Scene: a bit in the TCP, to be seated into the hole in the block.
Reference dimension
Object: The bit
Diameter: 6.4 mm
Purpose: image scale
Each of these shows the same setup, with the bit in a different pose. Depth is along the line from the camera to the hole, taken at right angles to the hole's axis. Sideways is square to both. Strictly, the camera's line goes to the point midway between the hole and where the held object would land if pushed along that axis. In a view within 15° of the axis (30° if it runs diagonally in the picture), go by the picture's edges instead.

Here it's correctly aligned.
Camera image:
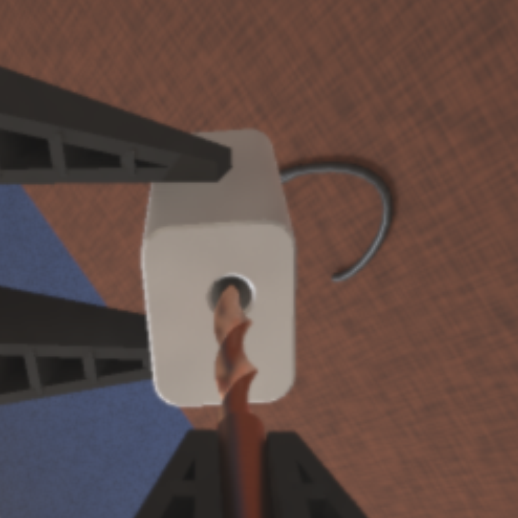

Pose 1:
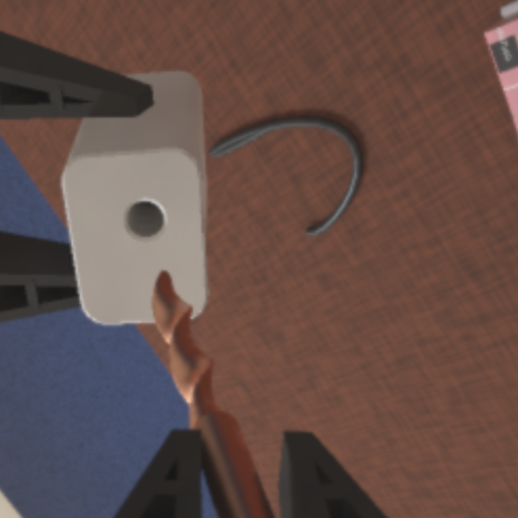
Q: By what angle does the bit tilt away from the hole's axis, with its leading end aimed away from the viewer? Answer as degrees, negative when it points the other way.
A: -0.9

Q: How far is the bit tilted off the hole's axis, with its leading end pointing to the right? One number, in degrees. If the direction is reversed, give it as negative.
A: -11.7

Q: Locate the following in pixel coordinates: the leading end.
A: [164, 287]

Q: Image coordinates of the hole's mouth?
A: [145, 220]

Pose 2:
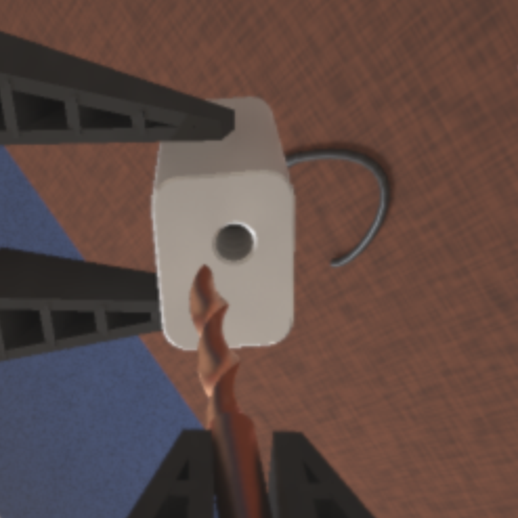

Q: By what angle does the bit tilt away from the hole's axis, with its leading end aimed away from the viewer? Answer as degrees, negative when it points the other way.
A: -5.7

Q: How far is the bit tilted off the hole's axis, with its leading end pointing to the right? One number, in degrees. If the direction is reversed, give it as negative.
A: -4.2

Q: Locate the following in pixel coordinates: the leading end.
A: [205, 281]

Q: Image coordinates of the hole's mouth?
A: [234, 243]

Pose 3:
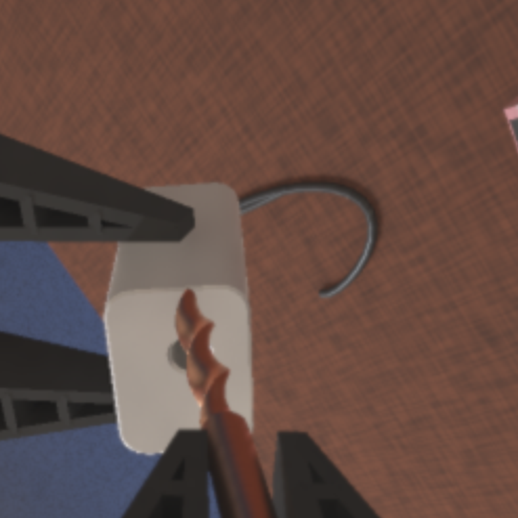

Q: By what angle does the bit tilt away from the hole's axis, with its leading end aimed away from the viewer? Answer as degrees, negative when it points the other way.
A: +0.7

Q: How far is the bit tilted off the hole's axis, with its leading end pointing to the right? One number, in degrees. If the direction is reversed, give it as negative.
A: -7.2

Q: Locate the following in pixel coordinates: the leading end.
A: [189, 306]

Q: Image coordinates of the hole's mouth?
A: [190, 354]

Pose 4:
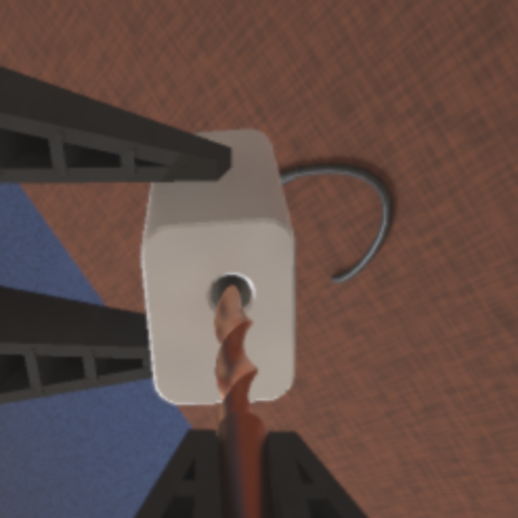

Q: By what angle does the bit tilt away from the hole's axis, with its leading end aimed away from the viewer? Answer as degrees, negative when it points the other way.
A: -0.2

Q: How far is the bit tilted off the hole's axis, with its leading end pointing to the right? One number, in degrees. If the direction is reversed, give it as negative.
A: +0.2

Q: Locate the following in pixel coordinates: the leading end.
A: [232, 302]

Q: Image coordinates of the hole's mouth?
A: [231, 295]

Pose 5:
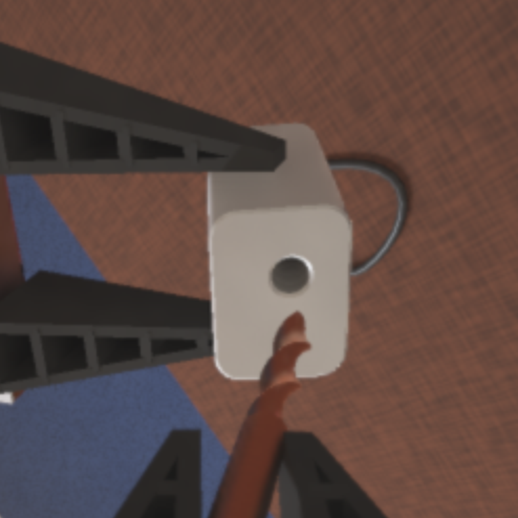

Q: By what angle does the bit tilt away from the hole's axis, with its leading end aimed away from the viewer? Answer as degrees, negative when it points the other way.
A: +8.6

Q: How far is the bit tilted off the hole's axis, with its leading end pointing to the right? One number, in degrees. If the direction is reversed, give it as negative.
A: +9.9

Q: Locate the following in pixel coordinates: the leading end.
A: [297, 328]

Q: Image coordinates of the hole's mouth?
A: [290, 276]

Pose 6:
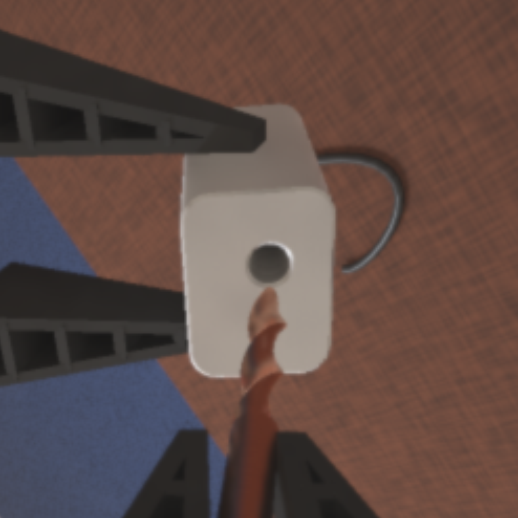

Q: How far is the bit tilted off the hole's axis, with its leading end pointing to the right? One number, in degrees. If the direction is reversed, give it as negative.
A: +6.4

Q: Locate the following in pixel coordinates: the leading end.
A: [270, 304]

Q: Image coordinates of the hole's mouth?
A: [269, 265]

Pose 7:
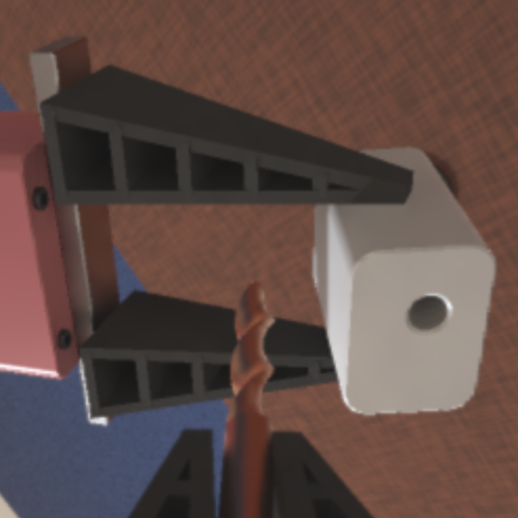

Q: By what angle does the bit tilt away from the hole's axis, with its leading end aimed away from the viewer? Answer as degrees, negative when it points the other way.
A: +1.5

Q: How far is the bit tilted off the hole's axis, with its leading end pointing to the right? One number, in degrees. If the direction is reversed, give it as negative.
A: +3.7

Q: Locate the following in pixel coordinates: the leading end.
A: [255, 298]

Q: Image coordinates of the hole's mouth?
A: [428, 314]
